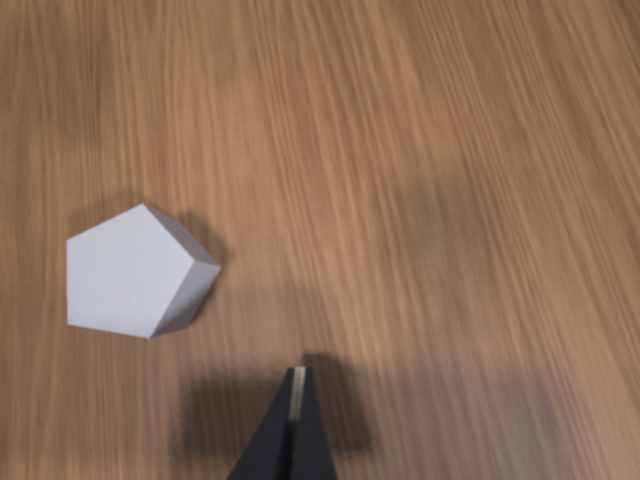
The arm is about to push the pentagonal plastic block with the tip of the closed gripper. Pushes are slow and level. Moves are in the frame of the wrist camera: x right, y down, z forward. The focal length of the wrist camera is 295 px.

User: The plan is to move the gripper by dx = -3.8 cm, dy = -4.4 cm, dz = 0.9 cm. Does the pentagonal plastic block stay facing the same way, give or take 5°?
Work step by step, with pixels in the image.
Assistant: The push goes from [301, 382] to [200, 252].
In the image, it goes mostly up.
The center of mass is at [146, 274]. Projected to the push's height, it's at [151, 274].
The push's line passes right of the center of mass.
Pushing up, right of the center of mass, turns it counterclockwise.
Answer: No.
